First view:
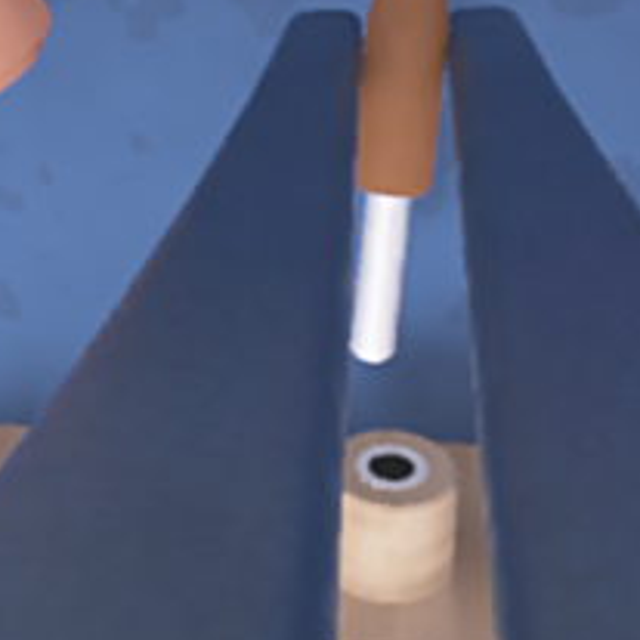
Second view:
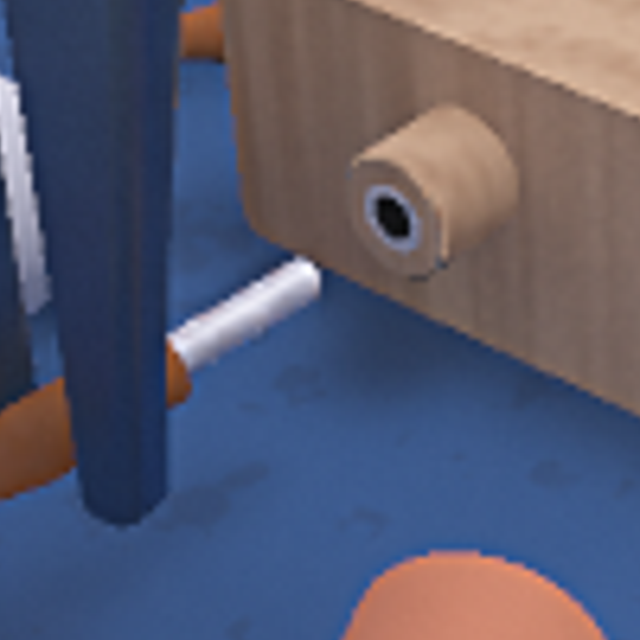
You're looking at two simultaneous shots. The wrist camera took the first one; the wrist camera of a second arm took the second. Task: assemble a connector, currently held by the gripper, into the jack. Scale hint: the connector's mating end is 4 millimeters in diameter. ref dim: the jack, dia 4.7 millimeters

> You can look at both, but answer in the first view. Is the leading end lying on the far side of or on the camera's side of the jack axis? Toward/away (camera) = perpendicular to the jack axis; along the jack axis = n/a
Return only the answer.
Camera's side
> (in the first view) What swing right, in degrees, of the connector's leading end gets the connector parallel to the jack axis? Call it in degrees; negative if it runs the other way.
3
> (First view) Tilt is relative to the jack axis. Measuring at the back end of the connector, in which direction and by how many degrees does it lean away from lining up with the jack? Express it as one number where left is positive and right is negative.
-3°
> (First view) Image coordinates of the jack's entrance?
(391,467)
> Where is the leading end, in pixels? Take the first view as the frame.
(371,353)
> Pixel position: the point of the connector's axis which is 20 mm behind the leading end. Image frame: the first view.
(392,159)
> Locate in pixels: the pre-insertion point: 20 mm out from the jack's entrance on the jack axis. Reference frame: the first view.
(400,285)
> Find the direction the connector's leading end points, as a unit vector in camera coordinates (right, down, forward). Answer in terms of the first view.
[-0.07, 0.94, 0.32]
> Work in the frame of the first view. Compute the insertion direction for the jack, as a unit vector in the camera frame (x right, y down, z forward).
[-0.02, 0.95, 0.32]
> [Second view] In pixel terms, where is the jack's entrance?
(392,218)
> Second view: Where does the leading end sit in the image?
(310,276)
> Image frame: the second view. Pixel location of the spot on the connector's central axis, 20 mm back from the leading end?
(145,376)
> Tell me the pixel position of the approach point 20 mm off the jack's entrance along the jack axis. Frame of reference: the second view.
(245,316)
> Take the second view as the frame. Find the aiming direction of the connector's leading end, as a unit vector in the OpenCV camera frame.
[0.68, -0.51, 0.53]
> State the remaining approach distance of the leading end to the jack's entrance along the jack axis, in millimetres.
14 mm
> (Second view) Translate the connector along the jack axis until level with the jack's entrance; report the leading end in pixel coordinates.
(411,209)
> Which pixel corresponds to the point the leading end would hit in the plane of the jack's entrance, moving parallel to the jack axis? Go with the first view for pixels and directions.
(366,478)
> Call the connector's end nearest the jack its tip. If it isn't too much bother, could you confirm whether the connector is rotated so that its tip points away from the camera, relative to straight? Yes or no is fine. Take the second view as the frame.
No
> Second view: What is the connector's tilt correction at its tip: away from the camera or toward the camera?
The tip needs 2° away from the camera.
